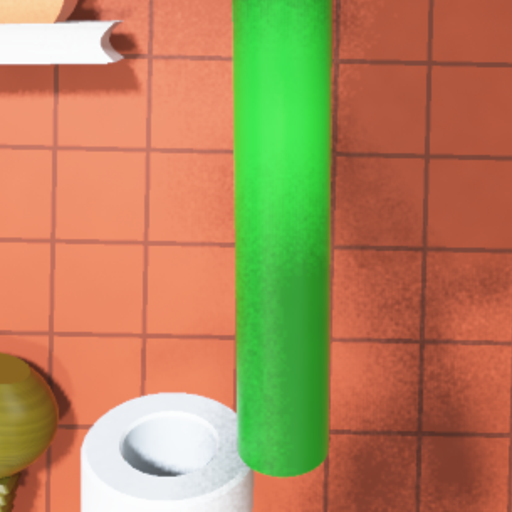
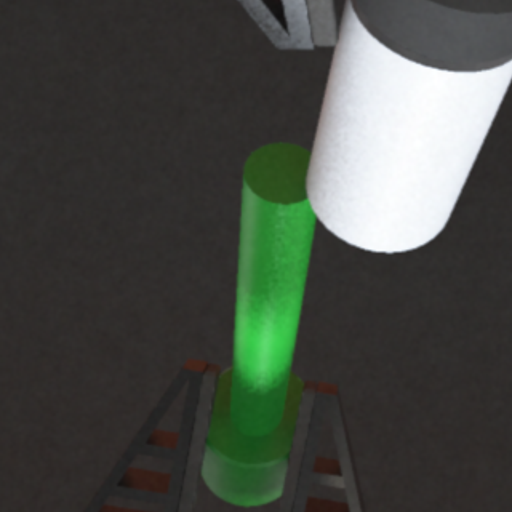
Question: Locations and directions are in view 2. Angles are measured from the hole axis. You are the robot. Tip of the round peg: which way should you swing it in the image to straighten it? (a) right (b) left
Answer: a
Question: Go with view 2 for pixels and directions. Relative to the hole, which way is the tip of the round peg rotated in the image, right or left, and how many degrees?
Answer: Left, 3 degrees
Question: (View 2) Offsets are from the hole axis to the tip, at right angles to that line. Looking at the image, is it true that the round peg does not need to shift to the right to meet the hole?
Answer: No
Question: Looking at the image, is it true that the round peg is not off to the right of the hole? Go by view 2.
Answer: Yes
